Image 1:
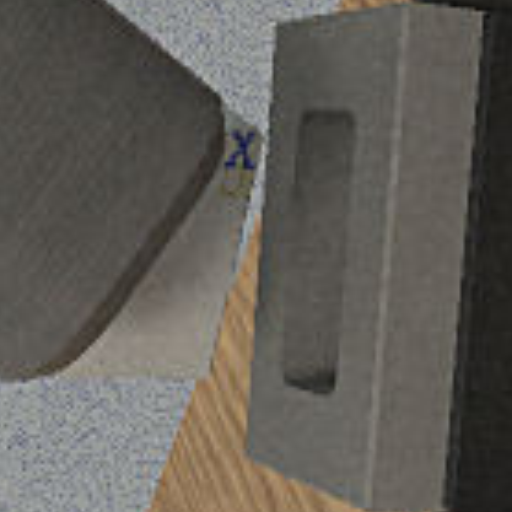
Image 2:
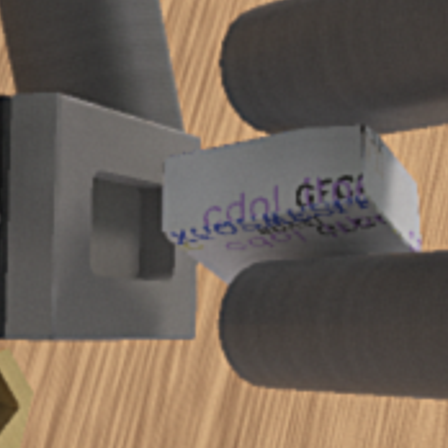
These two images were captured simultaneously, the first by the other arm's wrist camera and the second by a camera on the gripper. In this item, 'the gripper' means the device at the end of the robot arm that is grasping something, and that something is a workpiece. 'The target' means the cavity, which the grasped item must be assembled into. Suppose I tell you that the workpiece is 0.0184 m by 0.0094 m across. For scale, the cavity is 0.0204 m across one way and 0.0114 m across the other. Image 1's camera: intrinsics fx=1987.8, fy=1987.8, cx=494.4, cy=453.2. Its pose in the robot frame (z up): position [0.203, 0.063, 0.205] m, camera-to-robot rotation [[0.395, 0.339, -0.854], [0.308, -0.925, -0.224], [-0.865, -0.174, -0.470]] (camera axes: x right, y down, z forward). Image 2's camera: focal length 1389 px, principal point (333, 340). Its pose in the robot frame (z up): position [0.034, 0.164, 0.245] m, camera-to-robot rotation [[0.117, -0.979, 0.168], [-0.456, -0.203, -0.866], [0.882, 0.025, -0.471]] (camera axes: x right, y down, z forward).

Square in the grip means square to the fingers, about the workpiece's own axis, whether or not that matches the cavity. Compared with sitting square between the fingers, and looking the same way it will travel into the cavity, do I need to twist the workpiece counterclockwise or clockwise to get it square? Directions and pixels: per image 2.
counterclockwise
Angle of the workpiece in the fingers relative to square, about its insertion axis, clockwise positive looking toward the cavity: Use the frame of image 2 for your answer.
+18°
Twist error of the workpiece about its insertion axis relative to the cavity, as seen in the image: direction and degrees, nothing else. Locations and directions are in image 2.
clockwise 18°
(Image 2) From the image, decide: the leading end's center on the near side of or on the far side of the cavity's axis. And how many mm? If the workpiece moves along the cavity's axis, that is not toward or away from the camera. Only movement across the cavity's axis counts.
0 mm
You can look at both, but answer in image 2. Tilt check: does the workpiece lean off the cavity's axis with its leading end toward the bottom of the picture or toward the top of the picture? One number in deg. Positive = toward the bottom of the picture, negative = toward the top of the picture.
11
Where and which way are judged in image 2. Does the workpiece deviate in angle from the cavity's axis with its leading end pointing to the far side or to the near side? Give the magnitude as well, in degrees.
Near side, 1°
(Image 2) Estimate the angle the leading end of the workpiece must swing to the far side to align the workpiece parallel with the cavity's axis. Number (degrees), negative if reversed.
1
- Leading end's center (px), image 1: (207, 236)
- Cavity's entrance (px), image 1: (316, 251)
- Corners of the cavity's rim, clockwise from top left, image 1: (299, 110), (357, 108), (335, 400), (279, 382)
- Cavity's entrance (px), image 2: (135, 228)
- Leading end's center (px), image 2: (201, 227)
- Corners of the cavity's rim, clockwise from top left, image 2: (92, 168), (176, 187), (174, 282), (89, 275)
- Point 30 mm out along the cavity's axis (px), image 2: (389, 230)
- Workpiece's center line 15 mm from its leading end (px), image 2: (327, 202)
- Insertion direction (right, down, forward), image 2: [-0.94, -0.03, 0.33]
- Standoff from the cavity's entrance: 8 mm
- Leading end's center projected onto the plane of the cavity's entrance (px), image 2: (134, 226)
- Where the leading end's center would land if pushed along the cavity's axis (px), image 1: (318, 245)
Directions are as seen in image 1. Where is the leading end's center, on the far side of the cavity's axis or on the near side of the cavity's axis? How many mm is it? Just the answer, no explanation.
0 mm
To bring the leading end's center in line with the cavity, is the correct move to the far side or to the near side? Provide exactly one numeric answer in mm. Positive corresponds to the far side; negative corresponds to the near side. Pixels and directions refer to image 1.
0
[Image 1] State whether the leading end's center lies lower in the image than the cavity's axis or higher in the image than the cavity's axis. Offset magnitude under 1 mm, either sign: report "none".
none
